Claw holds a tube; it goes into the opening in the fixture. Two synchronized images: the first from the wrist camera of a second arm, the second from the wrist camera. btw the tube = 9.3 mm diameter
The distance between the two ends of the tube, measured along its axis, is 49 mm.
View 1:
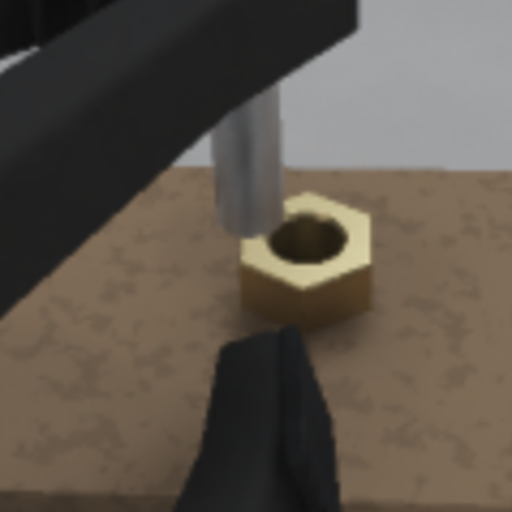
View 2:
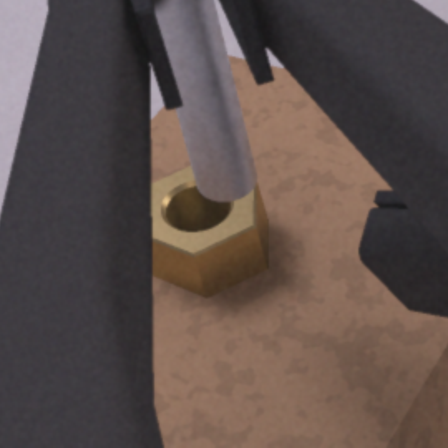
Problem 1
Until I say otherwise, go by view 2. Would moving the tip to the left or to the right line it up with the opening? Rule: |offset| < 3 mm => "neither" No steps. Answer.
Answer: left
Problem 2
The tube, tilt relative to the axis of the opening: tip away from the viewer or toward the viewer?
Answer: away
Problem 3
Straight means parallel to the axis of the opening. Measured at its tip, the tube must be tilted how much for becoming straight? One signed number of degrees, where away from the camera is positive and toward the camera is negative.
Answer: -3°
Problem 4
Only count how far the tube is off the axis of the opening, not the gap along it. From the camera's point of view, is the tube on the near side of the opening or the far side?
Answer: The near side.
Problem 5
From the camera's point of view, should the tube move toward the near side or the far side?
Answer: Toward the far side.
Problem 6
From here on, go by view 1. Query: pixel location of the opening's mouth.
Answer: (306, 237)
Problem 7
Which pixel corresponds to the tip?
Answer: (251, 214)
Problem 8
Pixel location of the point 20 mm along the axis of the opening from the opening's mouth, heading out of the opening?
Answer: (305, 132)
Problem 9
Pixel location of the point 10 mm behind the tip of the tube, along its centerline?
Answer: (247, 159)
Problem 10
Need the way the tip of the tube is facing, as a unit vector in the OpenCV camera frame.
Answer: [0.05, 0.75, 0.65]
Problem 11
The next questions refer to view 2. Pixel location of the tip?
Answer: (226, 179)
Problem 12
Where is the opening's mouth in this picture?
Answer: (196, 205)
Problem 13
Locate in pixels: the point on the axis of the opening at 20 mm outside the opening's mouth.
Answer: (167, 112)
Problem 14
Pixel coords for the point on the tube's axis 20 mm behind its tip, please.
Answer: (200, 78)
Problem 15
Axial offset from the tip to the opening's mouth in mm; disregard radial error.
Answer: 16.9 mm
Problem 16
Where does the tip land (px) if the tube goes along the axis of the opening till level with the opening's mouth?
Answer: (251, 261)
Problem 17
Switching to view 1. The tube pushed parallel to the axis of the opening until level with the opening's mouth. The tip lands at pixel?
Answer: (254, 304)
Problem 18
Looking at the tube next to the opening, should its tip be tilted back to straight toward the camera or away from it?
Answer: Its tip should be tilted back toward the camera.
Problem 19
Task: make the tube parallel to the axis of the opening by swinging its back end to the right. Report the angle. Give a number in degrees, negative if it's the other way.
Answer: +1
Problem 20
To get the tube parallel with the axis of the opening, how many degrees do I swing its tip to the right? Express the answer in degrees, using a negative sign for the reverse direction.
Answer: -1
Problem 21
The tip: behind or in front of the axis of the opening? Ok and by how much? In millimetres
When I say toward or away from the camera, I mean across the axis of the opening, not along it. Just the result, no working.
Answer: 14.3 mm in front
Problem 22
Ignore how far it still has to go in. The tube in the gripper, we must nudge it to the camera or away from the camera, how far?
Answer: Away from the camera, 14.3 mm.
